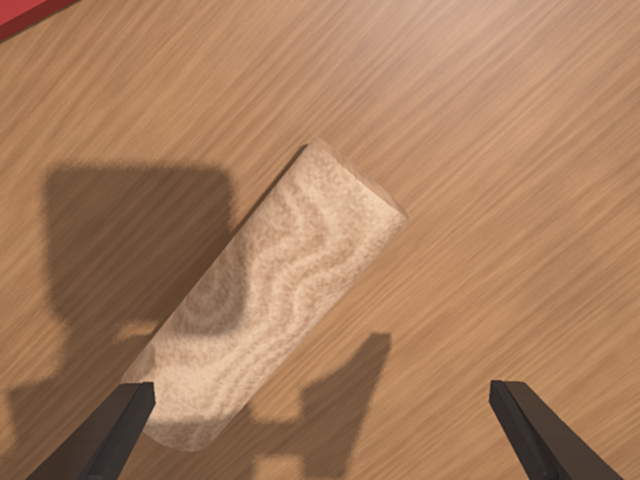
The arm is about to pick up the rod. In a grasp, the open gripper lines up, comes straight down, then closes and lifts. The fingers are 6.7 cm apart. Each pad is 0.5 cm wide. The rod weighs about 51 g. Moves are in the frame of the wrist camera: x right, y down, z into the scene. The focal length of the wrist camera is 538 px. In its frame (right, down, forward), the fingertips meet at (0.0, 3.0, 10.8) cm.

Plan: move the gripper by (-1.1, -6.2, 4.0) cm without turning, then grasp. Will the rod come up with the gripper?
No
